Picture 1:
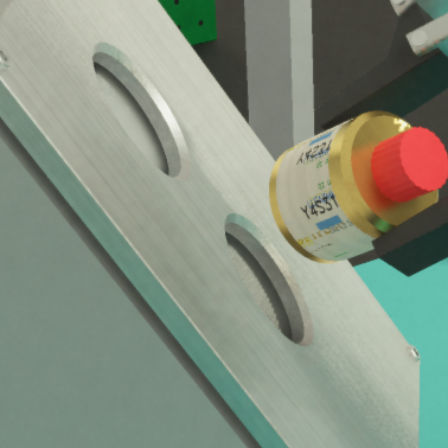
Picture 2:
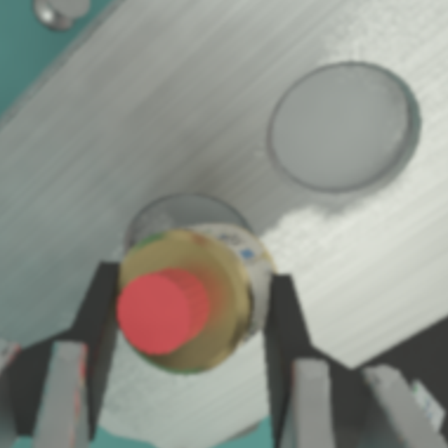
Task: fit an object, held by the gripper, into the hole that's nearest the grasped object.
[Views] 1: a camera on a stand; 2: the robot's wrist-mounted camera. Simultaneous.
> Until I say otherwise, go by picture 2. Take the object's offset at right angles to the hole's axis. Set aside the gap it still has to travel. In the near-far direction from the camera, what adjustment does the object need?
Move it farther from the camera.
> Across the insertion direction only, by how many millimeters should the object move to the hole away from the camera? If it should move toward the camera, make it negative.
+5 mm
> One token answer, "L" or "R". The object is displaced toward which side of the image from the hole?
R
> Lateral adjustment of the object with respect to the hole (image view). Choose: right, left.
Left
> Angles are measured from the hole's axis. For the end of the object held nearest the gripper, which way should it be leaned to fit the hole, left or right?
right
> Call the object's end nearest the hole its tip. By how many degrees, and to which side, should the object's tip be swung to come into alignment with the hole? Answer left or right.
20 degrees, left
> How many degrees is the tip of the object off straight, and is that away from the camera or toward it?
27°, away from the camera
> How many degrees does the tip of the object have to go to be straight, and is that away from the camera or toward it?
27°, toward the camera
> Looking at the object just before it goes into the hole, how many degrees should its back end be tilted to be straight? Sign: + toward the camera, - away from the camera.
-27°
